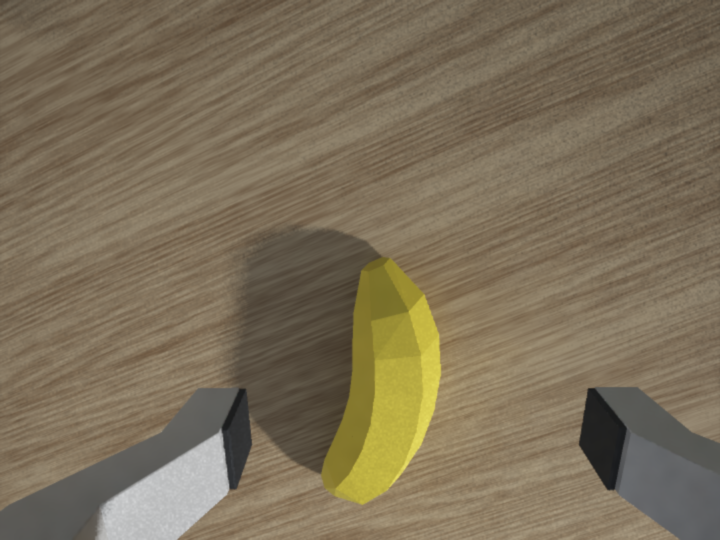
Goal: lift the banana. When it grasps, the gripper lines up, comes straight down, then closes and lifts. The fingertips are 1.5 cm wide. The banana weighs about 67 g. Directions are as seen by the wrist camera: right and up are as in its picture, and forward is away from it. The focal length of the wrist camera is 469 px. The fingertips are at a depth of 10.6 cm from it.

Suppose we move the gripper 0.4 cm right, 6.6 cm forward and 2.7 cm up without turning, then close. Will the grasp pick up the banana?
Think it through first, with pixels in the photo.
Open fingertips: (302, 286) and (507, 285)
Their height above the table: 2.0 cm
Way in: clear.
The fingers overlap it by 0.4 cm from their tips.
They meet a corner or a slope.
That's too steep for friction to hold.
Answer: No.
